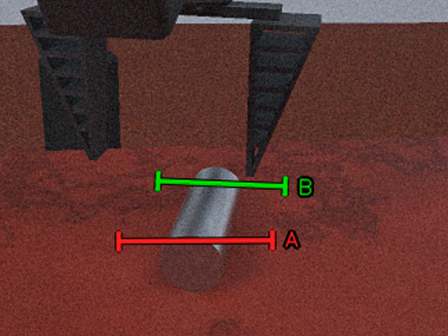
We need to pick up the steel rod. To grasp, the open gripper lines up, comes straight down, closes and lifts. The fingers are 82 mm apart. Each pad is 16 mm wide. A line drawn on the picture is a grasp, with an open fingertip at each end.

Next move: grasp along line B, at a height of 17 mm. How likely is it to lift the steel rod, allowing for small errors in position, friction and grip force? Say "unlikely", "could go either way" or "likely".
unlikely
